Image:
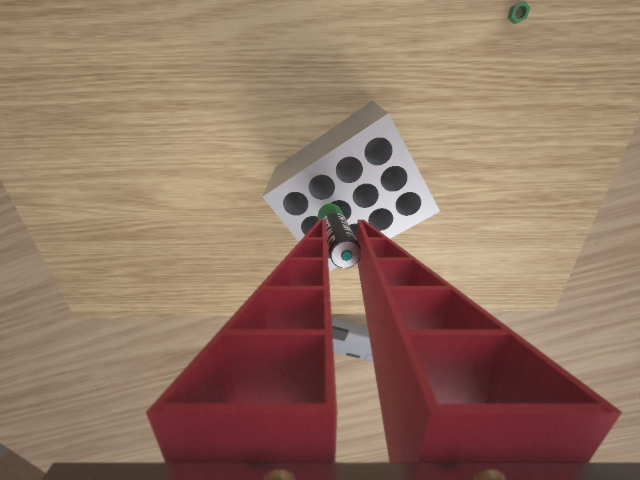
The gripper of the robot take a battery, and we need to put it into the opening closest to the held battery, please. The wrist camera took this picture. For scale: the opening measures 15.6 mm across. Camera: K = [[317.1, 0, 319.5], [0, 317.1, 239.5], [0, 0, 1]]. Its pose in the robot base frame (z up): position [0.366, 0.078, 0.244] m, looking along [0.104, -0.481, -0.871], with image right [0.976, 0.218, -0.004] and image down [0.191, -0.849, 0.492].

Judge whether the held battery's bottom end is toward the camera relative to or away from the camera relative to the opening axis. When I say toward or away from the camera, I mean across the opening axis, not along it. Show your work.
Leading end at [329, 214], opening at [338, 211]
Gap along the axis ≈ 9.7 mm
Pushed straight in, it lands at [329, 208]
Its miss has a component of 4.6 px toward the camera
Scale that way ≈ 1.5 px/mm
Offset = 4.6 / 1.5 = 3.1 mm
=> Toward

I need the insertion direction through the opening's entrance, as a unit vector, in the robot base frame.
[0.00, 0.00, -1.00]

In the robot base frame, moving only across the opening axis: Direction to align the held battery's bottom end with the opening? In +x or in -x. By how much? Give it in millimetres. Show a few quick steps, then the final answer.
Move right ≈ 5.5 mm, along [0.95, 0.31, 0.00]
Move away from the camera ≈ 3.1 mm, along [0.31, -0.95, 0.00]
x: 5.5 × 0.95 + 3.1 × 0.31 = 6.2 mm
=> +x, 6.2 mm

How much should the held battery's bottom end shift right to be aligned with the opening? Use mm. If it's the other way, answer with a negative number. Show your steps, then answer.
Leading end at [329, 214], opening at [338, 211]
Gap along the axis ≈ 9.7 mm
Pushed straight in, it lands at [329, 208]
Its miss has a component of 9.0 px left
Scale that way ≈ 1.64 px/mm
Offset = 9.0 / 1.64 = 5.5 mm
=> 5.5

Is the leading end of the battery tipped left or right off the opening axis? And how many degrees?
Left, 7°

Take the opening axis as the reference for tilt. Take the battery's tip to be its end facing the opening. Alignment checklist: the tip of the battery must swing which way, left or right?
right

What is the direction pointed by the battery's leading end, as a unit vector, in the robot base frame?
[-0.10, -0.10, -0.99]
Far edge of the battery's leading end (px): [330, 226]
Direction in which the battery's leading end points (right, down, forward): [-0.12, -0.42, 0.90]
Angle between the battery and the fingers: 7°
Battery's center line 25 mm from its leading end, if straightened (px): [330, 235]
